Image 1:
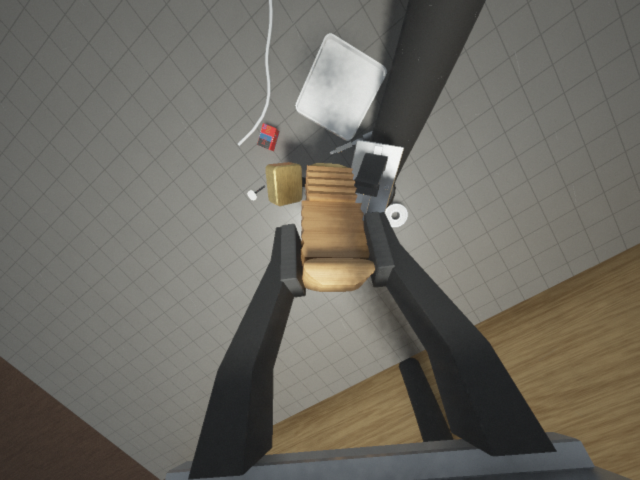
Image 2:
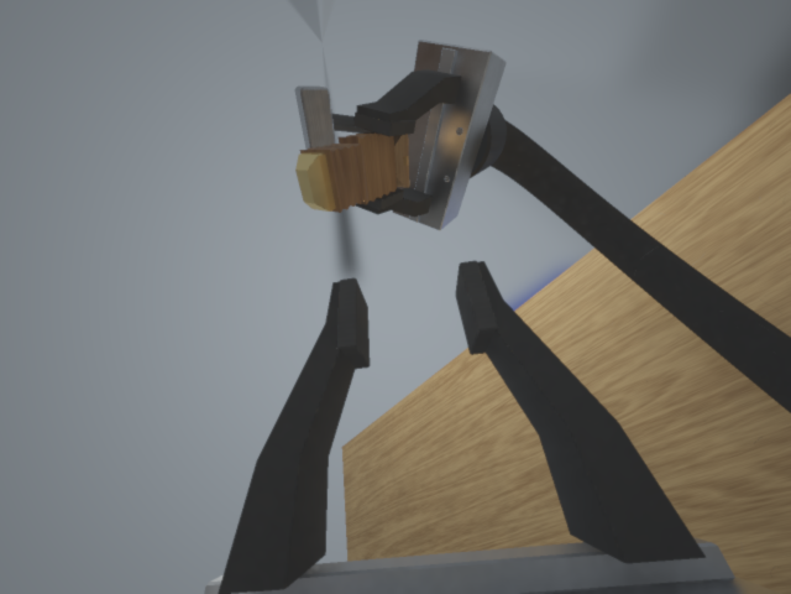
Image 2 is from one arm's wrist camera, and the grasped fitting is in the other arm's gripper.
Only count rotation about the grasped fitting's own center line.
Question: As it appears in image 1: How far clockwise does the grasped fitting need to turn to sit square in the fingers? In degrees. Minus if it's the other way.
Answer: -13
